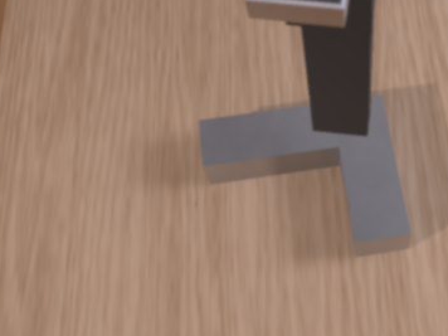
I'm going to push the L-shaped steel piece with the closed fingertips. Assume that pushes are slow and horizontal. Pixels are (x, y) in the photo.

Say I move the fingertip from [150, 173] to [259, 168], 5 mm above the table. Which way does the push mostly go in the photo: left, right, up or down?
right

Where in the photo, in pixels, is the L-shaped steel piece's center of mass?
[322, 159]

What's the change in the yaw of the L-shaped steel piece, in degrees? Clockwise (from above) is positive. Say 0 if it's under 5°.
0
